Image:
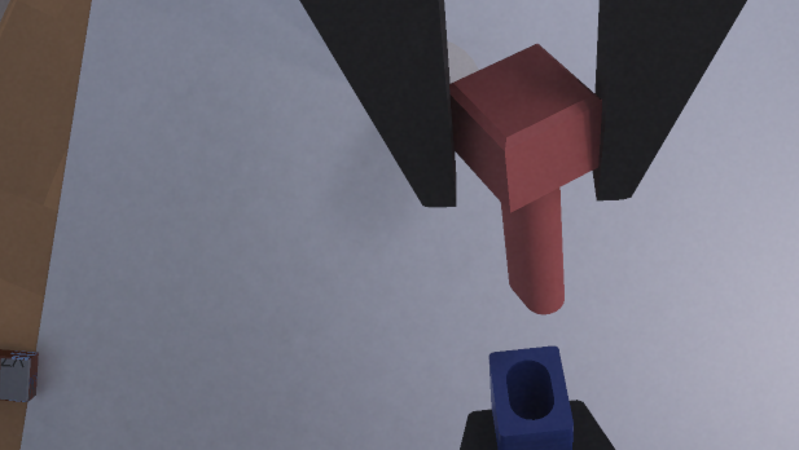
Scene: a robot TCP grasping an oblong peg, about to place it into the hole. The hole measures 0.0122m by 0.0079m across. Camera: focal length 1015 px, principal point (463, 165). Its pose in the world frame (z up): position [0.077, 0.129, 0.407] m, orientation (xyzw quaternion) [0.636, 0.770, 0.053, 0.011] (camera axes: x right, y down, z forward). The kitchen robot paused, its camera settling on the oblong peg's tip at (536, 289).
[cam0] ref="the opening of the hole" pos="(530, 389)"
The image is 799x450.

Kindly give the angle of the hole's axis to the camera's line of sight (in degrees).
32.5°
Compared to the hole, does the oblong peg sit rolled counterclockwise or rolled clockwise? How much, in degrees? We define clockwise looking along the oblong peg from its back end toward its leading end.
counterclockwise, 25.5°
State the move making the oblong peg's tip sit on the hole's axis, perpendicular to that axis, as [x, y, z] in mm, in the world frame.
[1.0, -0.9, 0.9]
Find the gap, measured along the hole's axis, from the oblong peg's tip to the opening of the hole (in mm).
27 mm
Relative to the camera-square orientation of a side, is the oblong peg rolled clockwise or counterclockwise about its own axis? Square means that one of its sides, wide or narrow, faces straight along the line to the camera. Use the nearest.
counterclockwise
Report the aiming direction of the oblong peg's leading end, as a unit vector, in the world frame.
[0.73, 0.27, -0.63]
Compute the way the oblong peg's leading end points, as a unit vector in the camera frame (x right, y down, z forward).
[0.10, 0.70, 0.71]
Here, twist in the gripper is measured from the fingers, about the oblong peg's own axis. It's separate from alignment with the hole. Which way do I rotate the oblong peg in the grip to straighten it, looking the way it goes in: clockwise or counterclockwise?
clockwise
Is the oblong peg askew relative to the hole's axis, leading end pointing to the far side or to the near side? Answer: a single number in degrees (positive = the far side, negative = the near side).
0.2
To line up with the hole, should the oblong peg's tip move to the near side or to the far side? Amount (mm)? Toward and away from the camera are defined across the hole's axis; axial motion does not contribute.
near side, 1 mm
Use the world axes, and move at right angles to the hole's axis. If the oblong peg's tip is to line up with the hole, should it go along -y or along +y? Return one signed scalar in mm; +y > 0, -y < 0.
-1
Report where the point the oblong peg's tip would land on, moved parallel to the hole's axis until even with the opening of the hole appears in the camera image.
(535, 383)
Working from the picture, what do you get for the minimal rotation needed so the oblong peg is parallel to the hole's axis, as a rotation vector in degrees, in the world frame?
[-2, 0, -2]
